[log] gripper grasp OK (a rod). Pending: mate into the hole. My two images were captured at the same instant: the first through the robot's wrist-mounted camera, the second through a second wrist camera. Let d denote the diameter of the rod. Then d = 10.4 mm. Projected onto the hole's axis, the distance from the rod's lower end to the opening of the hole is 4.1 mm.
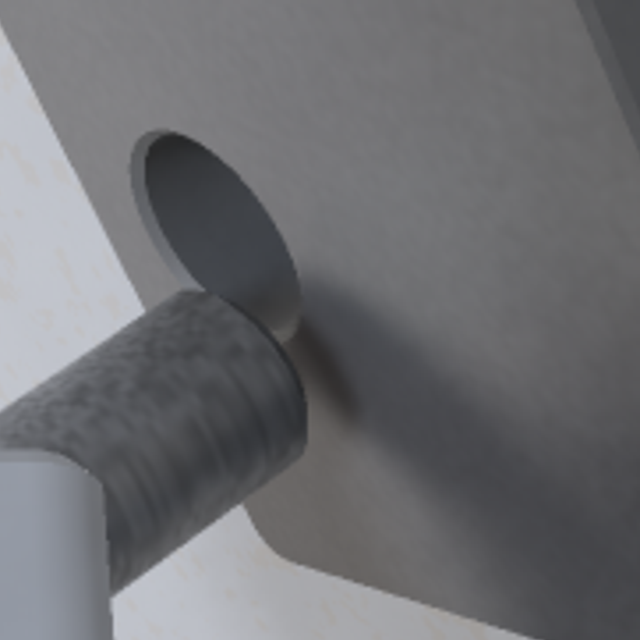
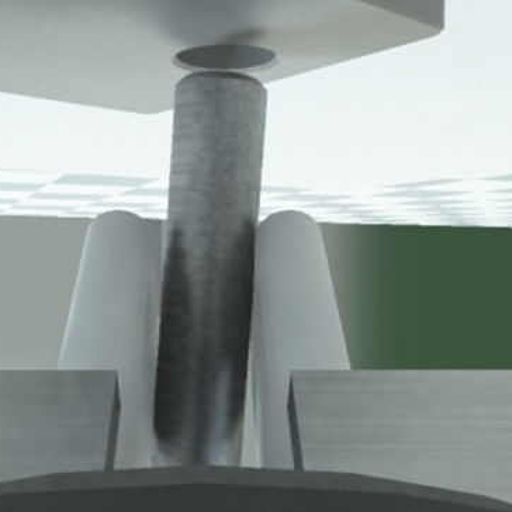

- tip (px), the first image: (246, 369)
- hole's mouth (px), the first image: (212, 238)
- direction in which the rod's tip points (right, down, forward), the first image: [0.79, -0.50, 0.35]
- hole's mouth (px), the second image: (225, 60)
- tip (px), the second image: (222, 81)
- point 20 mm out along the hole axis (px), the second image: (225, 227)
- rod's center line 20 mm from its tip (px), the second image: (209, 260)
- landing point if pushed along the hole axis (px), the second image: (222, 43)
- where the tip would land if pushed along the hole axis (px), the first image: (305, 325)
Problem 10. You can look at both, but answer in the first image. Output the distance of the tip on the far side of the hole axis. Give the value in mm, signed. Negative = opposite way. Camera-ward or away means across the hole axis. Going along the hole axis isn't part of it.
-2.6
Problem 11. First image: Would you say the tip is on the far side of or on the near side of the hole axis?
near side
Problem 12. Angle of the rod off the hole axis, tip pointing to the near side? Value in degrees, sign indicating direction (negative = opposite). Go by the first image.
-4
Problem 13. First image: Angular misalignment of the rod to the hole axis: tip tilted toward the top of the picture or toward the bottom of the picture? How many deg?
1° down
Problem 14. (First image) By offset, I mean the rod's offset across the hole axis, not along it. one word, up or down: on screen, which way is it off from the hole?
down
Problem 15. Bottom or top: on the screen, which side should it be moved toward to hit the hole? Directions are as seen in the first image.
top
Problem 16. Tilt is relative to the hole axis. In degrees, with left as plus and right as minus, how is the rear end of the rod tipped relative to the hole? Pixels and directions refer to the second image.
+4°
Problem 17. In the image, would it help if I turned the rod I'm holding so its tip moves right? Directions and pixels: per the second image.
No
